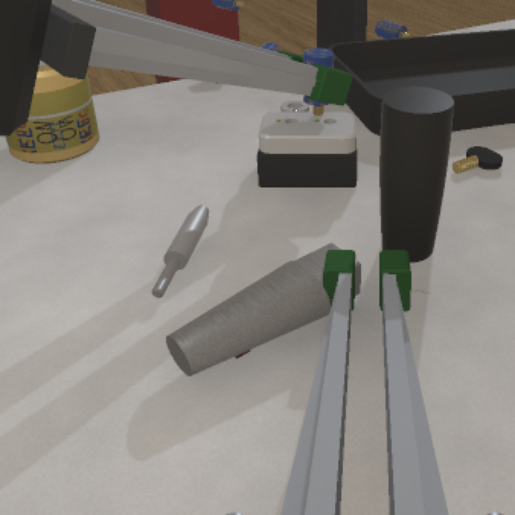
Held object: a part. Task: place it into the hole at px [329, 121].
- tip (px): (318, 113)
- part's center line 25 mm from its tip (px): (318, 61)
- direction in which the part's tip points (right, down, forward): [-0.05, 0.87, 0.49]
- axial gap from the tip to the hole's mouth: 1.1 mm
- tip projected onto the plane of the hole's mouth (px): (318, 115)

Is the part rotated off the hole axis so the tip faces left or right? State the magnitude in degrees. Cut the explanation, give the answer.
left, 1°

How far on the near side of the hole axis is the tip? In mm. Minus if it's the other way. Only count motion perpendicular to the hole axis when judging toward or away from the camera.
-6.5

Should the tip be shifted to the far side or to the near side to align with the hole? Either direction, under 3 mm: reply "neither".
near side

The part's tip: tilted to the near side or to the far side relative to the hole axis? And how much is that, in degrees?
far side, 2°
